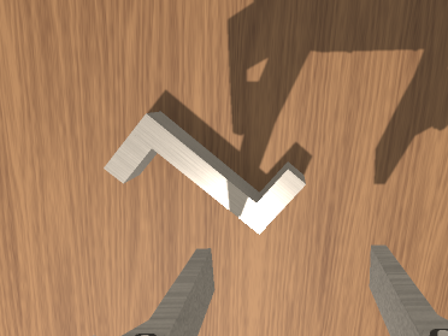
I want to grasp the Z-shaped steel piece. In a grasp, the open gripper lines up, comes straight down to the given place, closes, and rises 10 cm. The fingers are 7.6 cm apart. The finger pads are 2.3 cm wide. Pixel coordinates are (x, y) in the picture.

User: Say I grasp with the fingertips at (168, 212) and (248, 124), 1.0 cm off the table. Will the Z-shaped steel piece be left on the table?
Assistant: No
